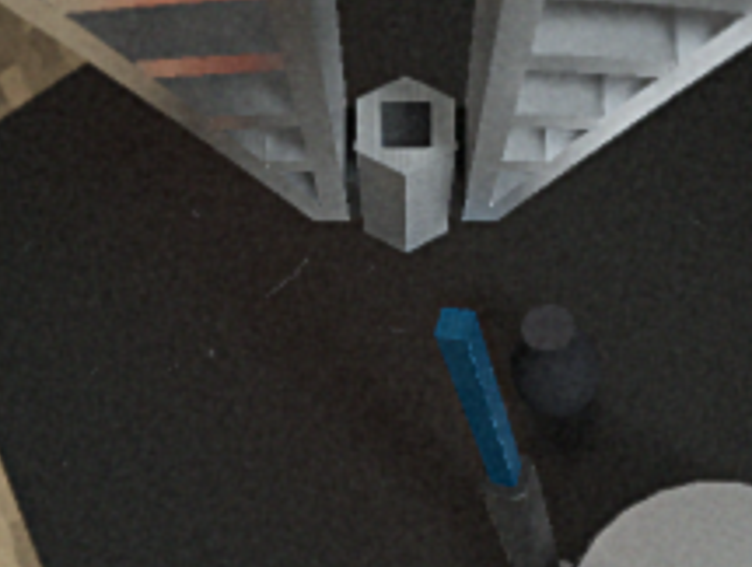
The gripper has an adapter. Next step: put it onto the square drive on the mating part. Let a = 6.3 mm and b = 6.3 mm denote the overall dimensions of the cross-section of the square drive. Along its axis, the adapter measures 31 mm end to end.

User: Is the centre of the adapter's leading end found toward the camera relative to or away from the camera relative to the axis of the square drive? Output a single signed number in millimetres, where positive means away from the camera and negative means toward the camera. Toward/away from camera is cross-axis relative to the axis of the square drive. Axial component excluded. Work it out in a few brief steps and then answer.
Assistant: Leading end at [405, 210], square drive at [454, 323]
Gap along the axis ≈ 35.3 mm
Pushed straight on, it lands at [447, 322]
Its miss has a component of 3.9 px away from the camera
Scale that way ≈ 4.64 px/mm
Offset = 3.9 / 4.64 = 0.8 mm
So: +0.8

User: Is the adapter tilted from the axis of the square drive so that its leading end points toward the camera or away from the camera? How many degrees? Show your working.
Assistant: If it were straight, the adapter would be seen about 38° from end-on
It's seen about 21° from end-on
Its rear end leans 38 - 21 = 17° toward the camera, so its leading end points away from the camera
So: 17° away

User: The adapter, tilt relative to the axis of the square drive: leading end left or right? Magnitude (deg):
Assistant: 7° left

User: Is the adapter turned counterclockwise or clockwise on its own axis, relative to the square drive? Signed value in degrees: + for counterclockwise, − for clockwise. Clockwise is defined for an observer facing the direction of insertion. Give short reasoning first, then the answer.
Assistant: Across its leading end, its midline runs from [364, 210] to [446, 210]
Matched to the square drive, that would run from [366, 201] to [445, 219]
So it's rolled about 14° counterclockwise
So: +14

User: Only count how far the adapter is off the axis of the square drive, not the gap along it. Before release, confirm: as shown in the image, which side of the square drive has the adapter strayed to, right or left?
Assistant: Left

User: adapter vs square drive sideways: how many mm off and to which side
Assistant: 1.2 mm, left
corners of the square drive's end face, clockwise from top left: [442, 306], [475, 311], [467, 341], [433, 336]
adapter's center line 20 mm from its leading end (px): [405, 157]
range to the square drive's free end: 19.7 cm
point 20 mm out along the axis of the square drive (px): [433, 264]
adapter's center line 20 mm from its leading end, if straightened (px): [374, 128]
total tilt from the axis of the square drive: 19°
